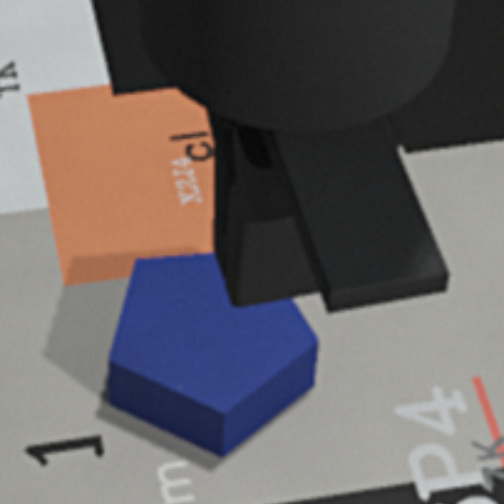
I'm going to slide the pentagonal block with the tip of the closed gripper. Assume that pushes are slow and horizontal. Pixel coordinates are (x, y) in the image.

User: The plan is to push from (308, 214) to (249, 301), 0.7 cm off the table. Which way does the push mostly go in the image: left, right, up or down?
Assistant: down

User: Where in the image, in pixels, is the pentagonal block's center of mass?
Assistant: (208, 345)

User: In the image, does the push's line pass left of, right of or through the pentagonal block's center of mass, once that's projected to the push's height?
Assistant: Through it

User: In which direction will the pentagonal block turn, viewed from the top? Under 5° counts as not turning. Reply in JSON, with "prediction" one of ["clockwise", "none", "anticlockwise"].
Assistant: {"prediction": "none"}
